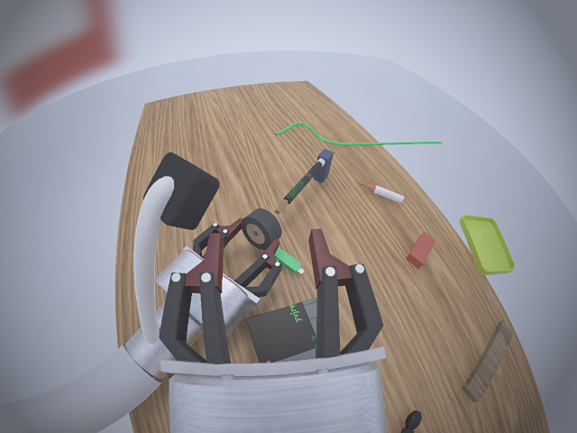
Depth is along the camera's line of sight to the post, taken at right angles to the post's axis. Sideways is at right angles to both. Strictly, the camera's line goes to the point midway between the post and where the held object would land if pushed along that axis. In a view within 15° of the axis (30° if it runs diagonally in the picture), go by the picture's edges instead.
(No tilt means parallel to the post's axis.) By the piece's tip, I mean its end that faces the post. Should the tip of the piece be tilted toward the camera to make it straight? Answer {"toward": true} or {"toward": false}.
{"toward": true}

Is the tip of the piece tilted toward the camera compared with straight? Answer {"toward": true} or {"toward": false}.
{"toward": false}

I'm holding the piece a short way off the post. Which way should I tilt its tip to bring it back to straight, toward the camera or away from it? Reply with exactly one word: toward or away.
toward

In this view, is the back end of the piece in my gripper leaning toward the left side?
Yes
